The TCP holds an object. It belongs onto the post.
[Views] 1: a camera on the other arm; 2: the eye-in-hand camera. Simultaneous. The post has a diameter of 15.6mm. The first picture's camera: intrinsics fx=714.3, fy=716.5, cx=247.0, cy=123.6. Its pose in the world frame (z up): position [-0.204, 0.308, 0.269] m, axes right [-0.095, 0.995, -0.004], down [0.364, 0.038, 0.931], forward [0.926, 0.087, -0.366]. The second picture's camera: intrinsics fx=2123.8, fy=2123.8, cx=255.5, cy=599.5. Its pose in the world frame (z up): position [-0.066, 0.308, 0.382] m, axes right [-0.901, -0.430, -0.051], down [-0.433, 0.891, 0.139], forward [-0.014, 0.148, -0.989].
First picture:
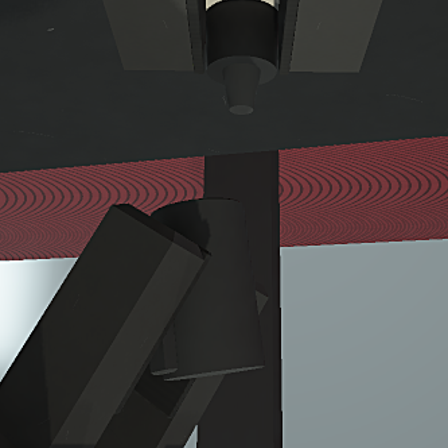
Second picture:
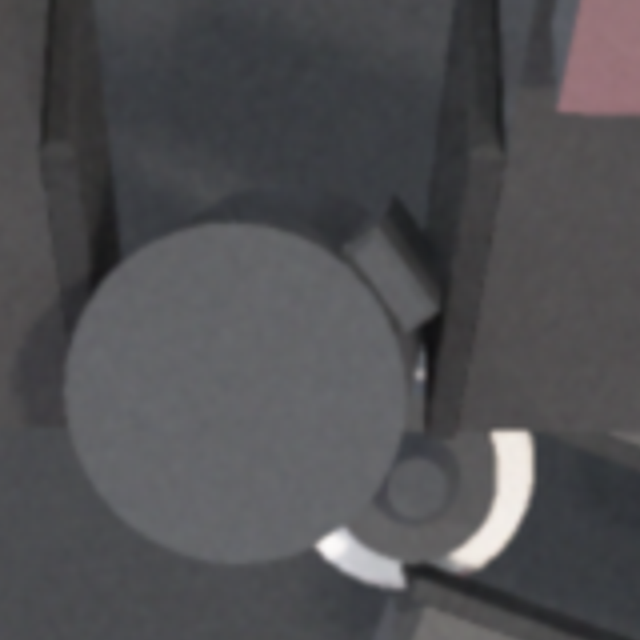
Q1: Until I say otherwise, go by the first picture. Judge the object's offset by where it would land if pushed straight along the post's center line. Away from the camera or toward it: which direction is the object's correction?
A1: Toward the camera.
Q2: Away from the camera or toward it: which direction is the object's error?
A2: Away from the camera.
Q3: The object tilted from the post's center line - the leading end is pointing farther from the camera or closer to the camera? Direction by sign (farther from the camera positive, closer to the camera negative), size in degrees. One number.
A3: -1
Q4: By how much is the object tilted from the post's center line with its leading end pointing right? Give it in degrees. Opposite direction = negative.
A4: -8
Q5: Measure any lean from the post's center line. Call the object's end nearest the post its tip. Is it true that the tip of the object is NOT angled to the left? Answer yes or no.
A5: no
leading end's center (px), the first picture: [196, 210]
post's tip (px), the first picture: [241, 110]
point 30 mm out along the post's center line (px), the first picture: [239, 264]
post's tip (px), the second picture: [417, 488]
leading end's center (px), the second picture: [287, 321]
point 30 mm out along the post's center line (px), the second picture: [431, 529]
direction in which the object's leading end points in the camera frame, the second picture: [0.11, -0.26, 0.96]
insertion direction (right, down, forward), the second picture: [0.04, -0.14, 0.99]
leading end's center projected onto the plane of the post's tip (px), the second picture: [293, 319]
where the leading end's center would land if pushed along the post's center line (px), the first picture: [199, 135]
